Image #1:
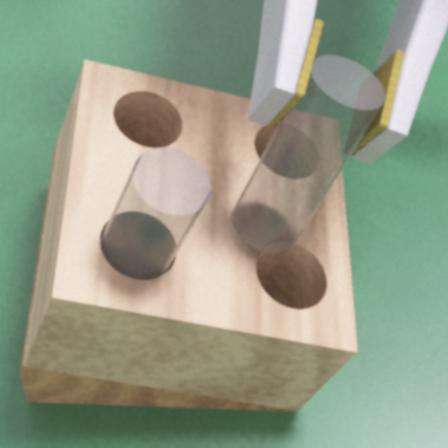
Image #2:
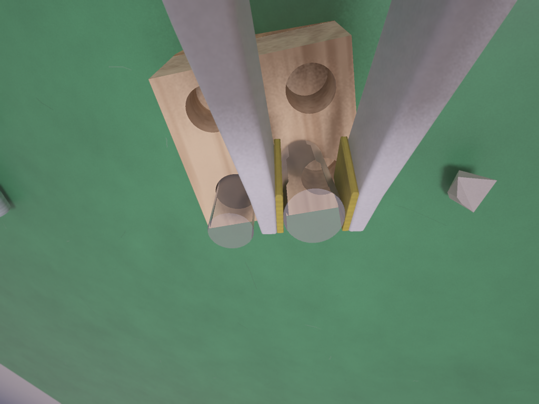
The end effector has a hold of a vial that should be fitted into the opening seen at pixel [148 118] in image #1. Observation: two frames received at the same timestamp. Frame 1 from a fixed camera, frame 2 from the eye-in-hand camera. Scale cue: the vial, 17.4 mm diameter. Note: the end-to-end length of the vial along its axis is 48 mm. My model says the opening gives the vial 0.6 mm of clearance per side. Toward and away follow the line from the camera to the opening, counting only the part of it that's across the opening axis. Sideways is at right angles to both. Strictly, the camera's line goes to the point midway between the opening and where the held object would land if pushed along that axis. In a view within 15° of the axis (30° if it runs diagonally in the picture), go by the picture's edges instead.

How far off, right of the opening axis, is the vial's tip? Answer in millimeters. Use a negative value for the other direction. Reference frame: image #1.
38.5
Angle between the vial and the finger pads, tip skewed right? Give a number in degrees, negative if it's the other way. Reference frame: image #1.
0
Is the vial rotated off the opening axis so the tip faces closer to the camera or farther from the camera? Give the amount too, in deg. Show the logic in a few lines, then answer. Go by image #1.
Tip at (263, 228)
30 mm back along its center line: (312, 142)
If it were straight, that would be at (311, 157)
The difference has a component of 15.1 px farther from the camera
At about 3.19 px/mm, that's 15.1 / 3.19 = 4.7 mm
Its rear end leans asin(4.7 / 30) = 9° that way, so its tip points closer to the camera
Answer: Closer, 9°
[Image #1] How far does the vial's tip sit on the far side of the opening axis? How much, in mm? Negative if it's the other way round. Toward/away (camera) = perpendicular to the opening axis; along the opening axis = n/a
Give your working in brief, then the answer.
Image #1: tip at (263, 228), opening at (148, 118)
Image #2: tip at (301, 160), opening at (210, 109)
Let g be the gap along the axis, d the offset away from image #1's camera, and s the offset to the right in image #1
s ≈ 38.5 mm
In image #1 it looks -13.1 mm out along the axis: 0.67 g + 0.74 d - 0.09 s = -13.1
In image #2 it looks 2.7 mm out along the axis: 0.38 g - 0.88 d - 0.27 s = 2.7
Solving: g = 1.4 mm, d = -14.3 mm
Answer: -14.3
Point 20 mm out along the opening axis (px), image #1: (170, 68)
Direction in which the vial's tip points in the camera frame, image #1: [-0.33, 0.69, 0.64]
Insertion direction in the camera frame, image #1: [-0.31, 0.58, 0.76]
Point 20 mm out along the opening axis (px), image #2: (201, 131)
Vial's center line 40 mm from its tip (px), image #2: (311, 203)
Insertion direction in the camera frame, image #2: [-0.01, -0.57, 0.82]
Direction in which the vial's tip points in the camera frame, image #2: [0.00, -0.43, 0.90]
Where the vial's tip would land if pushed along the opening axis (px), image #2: (301, 158)
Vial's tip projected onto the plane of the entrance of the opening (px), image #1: (260, 231)
